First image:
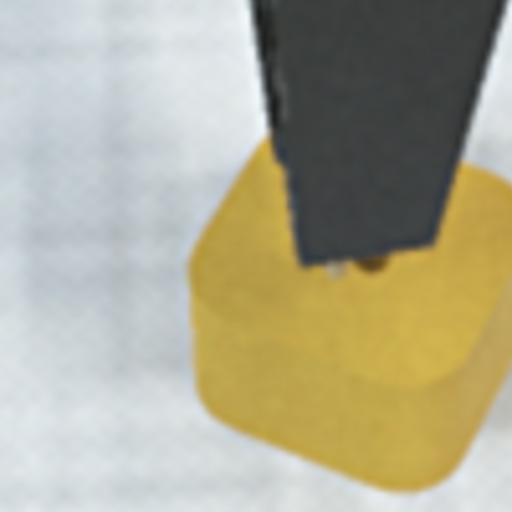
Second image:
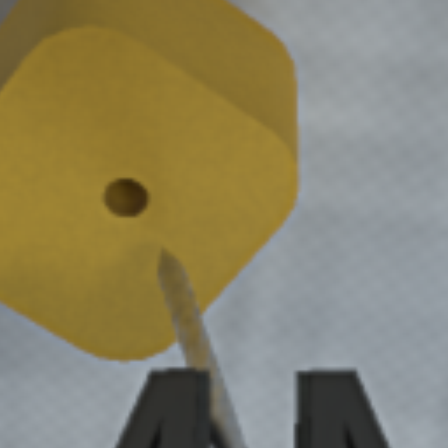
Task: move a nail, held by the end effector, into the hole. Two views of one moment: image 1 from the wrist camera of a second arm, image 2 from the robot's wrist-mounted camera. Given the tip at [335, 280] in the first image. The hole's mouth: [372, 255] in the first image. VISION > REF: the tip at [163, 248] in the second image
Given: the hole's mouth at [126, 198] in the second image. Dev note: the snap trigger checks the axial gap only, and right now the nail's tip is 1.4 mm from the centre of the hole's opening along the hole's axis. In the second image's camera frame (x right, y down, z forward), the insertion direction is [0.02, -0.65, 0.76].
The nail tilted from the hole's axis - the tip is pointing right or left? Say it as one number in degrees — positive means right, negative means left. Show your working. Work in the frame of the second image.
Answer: Tip at [163, 248]
20 mm back along its center line: [211, 392]
If it were straight, that would be at [151, 397]
The difference has a component of 59.4 px right
At about 13.54 px/mm, that's 59.4 / 13.54 = 4.4 mm
Its tail end leans asin(4.4 / 20) = 13° that way, so its tip points left
=> -13
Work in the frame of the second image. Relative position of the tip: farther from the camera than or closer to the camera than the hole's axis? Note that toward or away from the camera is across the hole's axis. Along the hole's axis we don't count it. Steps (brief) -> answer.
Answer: The second image: tip at [163, 248], hole at [126, 198]
The first image: tip at [335, 280], hole at [372, 255]
Let g be the gap along the axis, d the offset away from the second image's camera, and s the offset to the right in the second image
s ≈ 3.4 mm
In the second image it looks 3.7 mm out along the axis: 0.52 g + 0.85 d - 0.02 s = 3.7
In the first image it looks -2.2 mm out along the axis: 0.59 g - 0.09 d - 0.8 s = -2.2
Solving: g = 1.4 mm, d = 3.6 mm
=> farther
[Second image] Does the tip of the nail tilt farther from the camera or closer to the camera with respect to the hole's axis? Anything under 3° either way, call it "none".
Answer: none
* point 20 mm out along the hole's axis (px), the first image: [374, 113]
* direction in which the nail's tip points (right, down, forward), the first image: [-0.06, 0.56, 0.83]
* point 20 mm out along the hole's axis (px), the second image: [110, 342]
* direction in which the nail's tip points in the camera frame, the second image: [-0.20, -0.63, 0.75]
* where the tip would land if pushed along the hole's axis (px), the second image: [163, 239]
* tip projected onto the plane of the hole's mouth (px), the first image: [335, 290]
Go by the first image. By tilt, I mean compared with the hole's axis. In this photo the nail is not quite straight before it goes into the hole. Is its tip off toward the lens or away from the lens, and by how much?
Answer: Away from the lens, 12°
